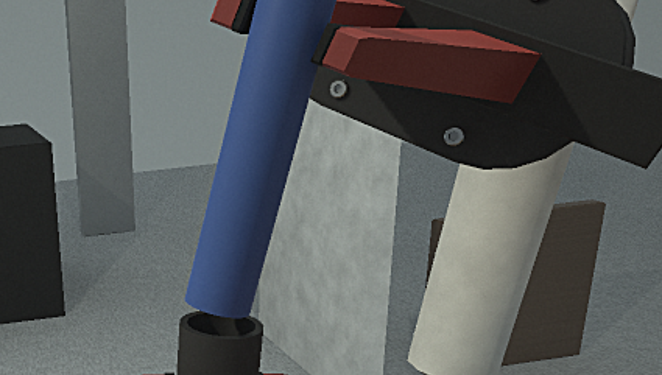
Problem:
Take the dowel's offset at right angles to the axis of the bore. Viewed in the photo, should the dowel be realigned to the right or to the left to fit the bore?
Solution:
Right
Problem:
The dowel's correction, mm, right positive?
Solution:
1.0 mm
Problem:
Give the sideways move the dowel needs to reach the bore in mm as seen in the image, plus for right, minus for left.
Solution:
+1.0 mm
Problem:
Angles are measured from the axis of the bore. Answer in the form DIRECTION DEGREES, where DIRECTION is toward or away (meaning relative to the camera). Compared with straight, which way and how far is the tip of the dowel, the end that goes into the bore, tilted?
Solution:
toward 3
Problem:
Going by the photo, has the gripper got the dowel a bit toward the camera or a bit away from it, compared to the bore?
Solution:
A bit toward the camera, 2.9 mm.
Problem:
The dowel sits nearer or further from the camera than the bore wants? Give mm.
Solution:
Nearer, 2.9 mm.
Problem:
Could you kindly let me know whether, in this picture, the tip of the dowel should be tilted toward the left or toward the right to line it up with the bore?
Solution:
The tip should be tilted toward the right.
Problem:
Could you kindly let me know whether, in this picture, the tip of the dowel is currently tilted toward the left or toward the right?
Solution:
The tip is tilted toward the left.
